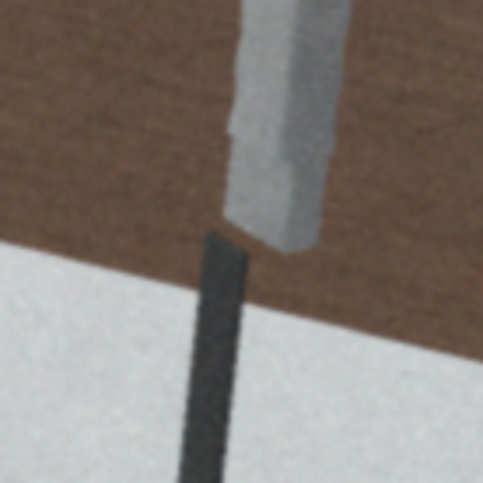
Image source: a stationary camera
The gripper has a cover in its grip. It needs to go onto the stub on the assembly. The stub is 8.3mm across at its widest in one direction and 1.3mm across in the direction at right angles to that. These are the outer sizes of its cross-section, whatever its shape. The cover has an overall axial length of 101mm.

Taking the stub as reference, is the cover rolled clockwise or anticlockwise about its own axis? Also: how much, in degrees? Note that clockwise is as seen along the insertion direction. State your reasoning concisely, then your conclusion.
Across its leading end, its midline runs from (252, 236) to (287, 228)
Matched to the stub, that would run from (252, 235) to (287, 228)
So it's rolled about 2° anticlockwise
Answer: anticlockwise, 2°

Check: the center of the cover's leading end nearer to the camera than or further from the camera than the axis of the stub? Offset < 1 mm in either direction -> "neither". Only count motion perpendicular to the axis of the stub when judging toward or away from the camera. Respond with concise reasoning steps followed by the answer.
Leading end at (270, 232), stub at (227, 241)
Gap along the axis ≈ 0.1 mm
Pushed straight on, it lands at (269, 233)
Its miss has a component of 13.5 px further from the camera
Scale that way ≈ 3.07 px/mm
Offset = 13.5 / 3.07 = 4.4 mm
Answer: further

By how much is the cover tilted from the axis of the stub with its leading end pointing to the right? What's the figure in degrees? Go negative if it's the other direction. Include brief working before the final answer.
Leading end at (270, 232)
20 mm back along its center line: (286, 90)
If it were straight, that would be at (286, 90)
The difference has a component of 0.0 px to the left
At about 7.83 px/mm, that's 0.0 / 7.83 = 0.0 mm
Its top leans asin(0.0 / 20) = 0° that way
Answer: 0

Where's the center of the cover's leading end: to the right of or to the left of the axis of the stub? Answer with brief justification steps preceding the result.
Leading end at (270, 232), stub at (227, 241)
Gap along the axis ≈ 0.1 mm
Pushed straight on, it lands at (269, 233)
Its miss has a component of 41.2 px to the right
Scale that way ≈ 7.75 px/mm
Offset = 41.2 / 7.75 = 5.3 mm
Answer: right
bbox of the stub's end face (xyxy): [204, 228, 250, 254]
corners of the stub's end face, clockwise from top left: (204, 230), (212, 228), (250, 253), (242, 254)
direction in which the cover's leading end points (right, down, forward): [-0.15, 0.88, 0.45]
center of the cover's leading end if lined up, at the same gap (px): (227, 240)
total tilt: 0°
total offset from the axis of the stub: 6.9 mm
